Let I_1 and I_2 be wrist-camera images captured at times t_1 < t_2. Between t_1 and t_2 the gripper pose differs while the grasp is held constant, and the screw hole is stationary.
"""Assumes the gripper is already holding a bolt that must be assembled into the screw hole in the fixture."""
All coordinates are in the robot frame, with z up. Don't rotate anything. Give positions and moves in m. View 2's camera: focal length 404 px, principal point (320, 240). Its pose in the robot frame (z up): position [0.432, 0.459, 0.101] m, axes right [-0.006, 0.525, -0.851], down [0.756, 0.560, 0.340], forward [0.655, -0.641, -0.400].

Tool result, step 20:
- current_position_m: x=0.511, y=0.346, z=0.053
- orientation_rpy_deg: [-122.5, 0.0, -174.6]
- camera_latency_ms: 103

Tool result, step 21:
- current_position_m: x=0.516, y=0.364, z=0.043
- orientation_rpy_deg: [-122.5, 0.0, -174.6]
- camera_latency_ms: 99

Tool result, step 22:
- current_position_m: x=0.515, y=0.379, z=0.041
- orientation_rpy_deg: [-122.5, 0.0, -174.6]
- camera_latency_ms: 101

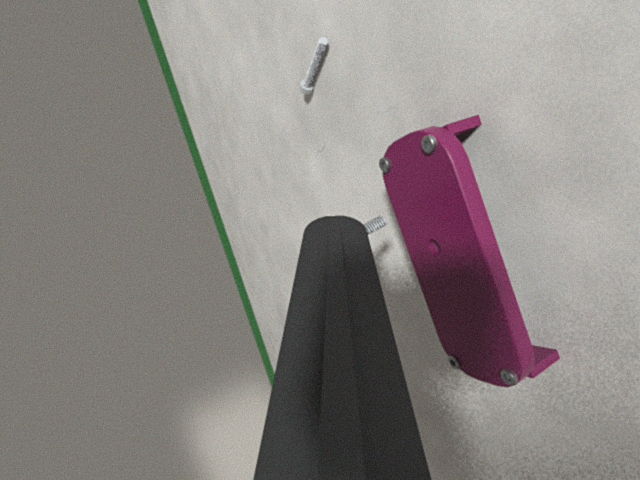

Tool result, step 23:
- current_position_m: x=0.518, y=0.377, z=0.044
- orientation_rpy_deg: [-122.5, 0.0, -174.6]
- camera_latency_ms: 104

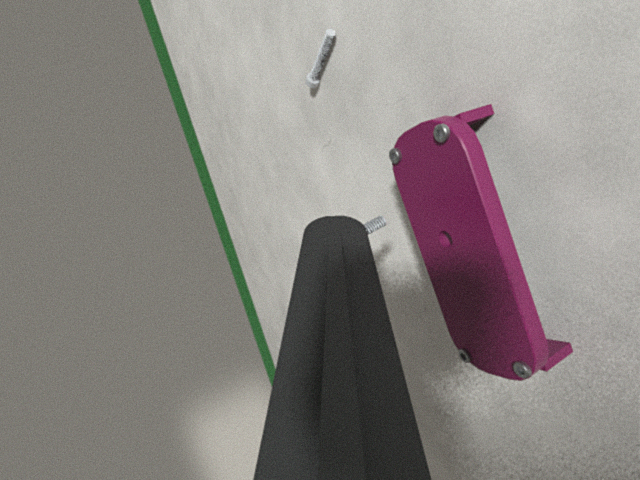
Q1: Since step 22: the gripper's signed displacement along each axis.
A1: x=0.003, y=-0.002, z=0.003
